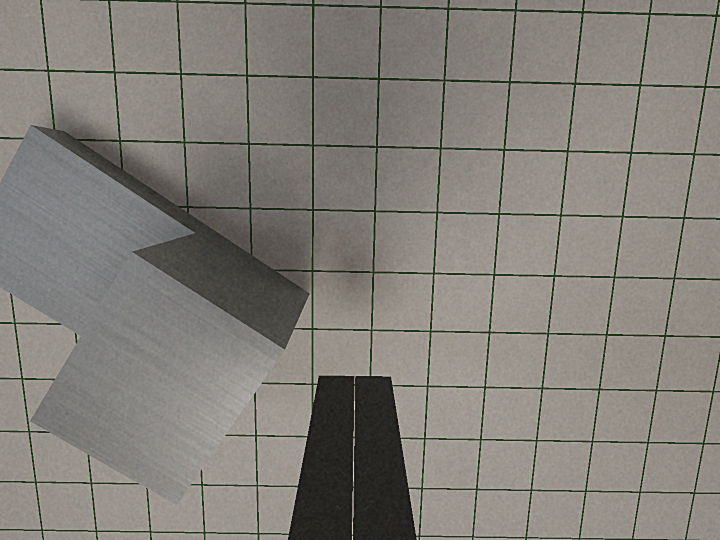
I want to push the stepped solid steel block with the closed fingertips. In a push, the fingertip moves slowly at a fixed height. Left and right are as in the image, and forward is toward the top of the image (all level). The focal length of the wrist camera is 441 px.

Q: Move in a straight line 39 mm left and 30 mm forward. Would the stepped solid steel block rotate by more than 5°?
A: Yes
